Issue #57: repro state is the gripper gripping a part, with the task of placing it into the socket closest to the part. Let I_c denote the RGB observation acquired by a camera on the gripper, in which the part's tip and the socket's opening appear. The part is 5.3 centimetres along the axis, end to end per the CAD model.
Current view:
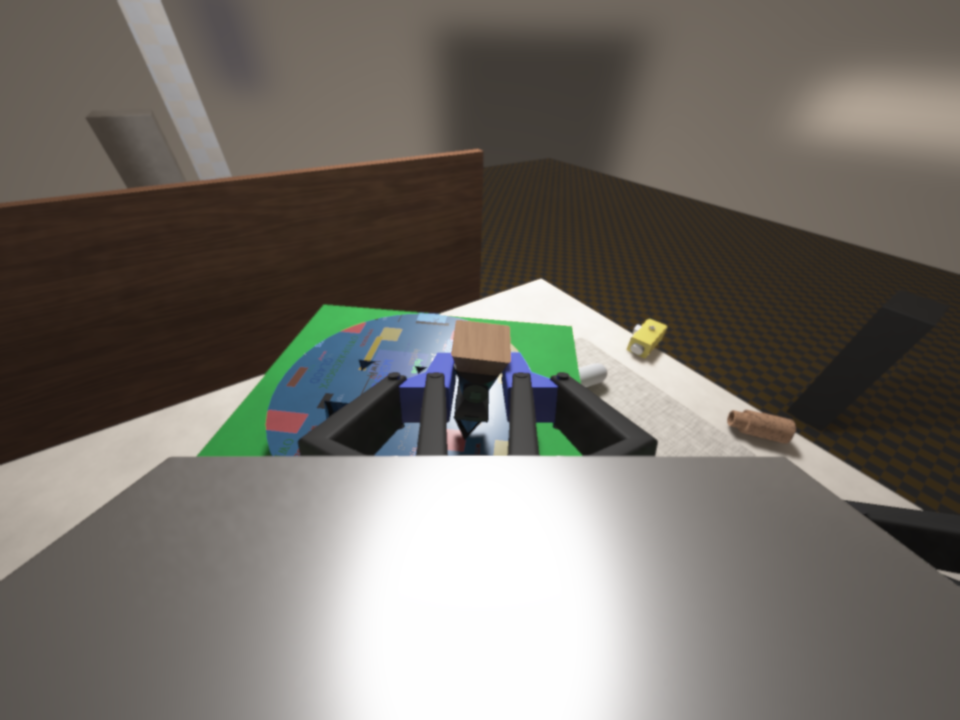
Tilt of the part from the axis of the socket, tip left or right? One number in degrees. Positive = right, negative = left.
-6
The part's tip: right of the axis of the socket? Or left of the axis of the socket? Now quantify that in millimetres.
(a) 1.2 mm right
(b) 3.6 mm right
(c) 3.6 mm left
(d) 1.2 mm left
a
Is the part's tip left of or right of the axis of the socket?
right
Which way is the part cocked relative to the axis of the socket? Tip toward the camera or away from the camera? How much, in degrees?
2° away
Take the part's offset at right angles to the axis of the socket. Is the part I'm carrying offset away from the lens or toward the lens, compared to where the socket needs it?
It's offset toward the lens.
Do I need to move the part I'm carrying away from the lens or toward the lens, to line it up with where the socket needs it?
I need to move it away from the lens.
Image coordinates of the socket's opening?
[467, 425]
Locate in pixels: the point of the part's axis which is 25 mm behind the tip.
[474, 385]
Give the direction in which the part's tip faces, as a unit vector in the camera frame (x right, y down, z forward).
[-0.12, 0.73, 0.68]
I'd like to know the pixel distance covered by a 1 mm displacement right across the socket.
1.9
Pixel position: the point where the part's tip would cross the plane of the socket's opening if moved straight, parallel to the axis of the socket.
[469, 428]
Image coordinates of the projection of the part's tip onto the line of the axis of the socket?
[467, 415]
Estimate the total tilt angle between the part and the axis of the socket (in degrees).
6
